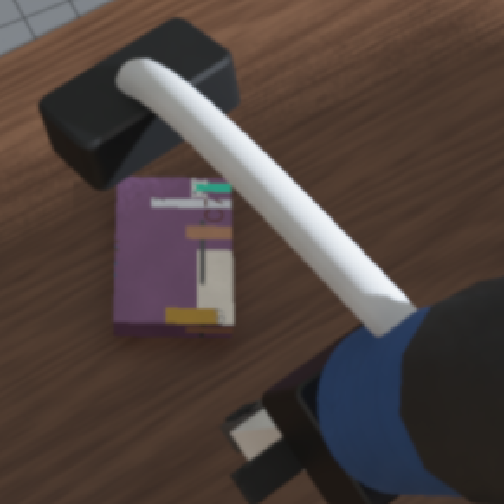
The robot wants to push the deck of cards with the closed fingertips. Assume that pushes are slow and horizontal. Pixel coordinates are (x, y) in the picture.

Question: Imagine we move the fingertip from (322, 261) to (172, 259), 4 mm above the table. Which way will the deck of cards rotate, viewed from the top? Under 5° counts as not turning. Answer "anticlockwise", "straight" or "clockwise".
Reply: straight
